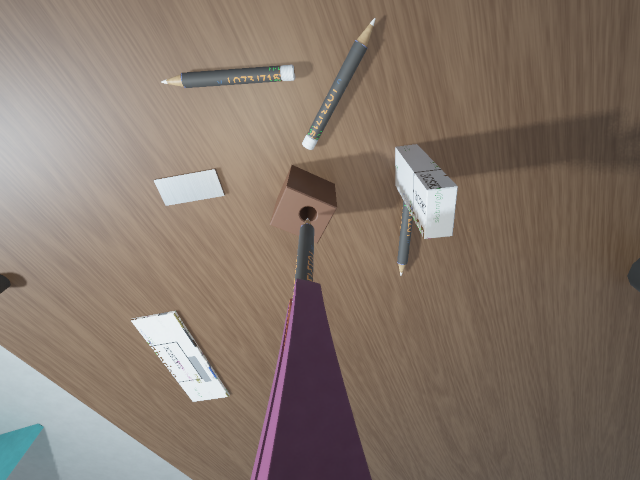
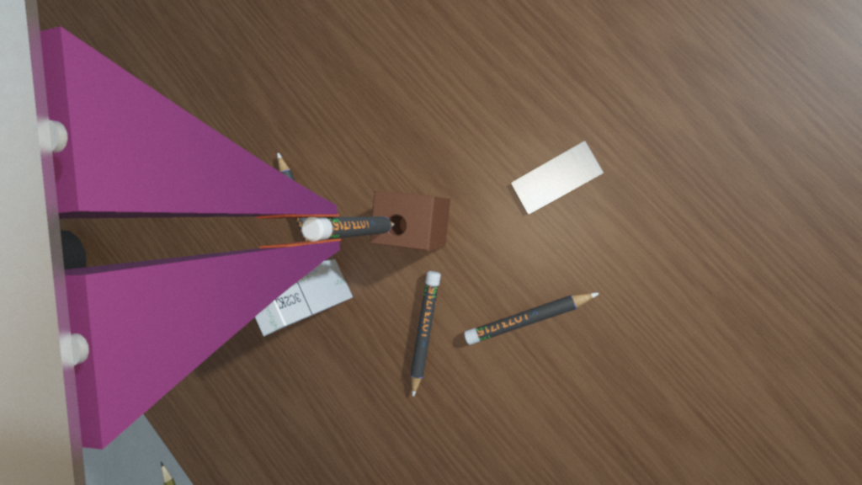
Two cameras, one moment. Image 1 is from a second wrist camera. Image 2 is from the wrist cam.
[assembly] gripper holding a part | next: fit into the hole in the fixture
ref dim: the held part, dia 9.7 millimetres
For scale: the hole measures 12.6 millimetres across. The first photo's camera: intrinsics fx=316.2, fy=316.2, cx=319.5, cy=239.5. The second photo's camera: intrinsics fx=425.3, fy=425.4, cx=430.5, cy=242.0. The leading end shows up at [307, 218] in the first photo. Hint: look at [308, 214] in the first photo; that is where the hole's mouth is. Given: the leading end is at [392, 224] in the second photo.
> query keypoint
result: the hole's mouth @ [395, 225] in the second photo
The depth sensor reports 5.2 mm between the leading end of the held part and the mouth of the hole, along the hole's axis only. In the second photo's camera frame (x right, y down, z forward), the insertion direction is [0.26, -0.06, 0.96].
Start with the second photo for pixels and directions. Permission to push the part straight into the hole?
Yes. It's lined up and straight, so push it straight in.
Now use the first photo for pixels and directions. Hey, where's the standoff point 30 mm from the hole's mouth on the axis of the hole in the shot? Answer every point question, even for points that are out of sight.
[306, 236]
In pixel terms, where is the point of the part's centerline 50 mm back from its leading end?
[305, 260]
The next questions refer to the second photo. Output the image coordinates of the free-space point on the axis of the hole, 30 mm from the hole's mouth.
[377, 226]
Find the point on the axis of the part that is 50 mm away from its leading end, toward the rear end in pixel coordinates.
[357, 226]
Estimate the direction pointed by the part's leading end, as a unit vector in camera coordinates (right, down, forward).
[0.26, -0.06, 0.96]
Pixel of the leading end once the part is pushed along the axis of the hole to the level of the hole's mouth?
[395, 224]
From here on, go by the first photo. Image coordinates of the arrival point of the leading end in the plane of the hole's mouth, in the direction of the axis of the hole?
[308, 215]
